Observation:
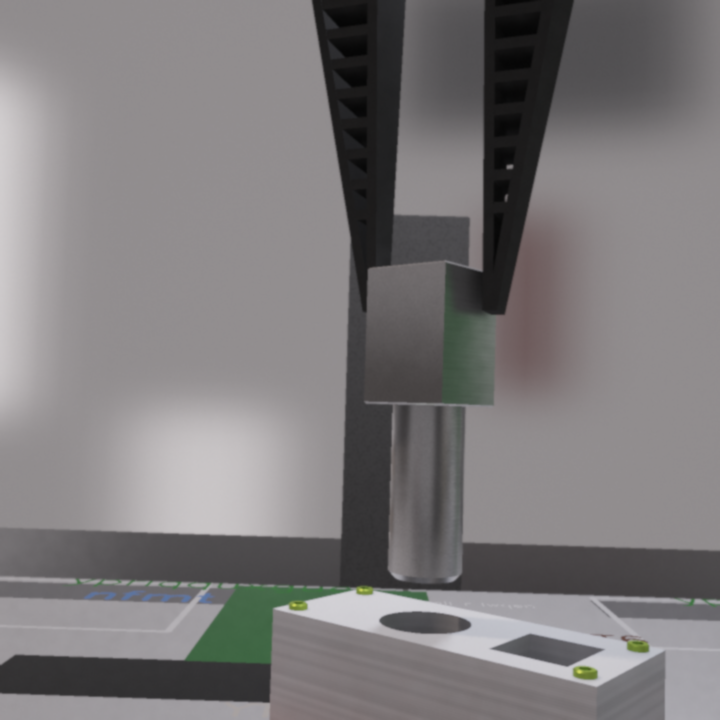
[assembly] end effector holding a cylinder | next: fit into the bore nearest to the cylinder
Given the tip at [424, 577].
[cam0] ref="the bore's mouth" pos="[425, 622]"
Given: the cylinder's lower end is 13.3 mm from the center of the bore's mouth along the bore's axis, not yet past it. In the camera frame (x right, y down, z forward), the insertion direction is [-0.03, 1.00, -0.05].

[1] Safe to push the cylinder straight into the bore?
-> Yes. It's lined up and straight, so guide it straight in.
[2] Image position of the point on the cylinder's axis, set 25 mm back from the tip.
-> [426, 493]
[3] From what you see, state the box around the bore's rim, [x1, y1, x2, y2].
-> [378, 611, 471, 634]
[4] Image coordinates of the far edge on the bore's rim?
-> [425, 611]
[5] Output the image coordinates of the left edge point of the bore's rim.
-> [378, 619]
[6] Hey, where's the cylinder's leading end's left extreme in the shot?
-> [394, 576]
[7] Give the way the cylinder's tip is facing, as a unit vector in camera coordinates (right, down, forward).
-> [-0.03, 1.00, -0.05]
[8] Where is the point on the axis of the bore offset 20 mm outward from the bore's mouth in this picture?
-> [426, 554]
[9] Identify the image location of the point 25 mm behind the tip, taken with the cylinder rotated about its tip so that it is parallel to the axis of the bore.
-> [426, 493]
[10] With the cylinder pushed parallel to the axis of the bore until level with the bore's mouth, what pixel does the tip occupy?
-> [423, 622]
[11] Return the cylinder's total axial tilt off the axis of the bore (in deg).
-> 0
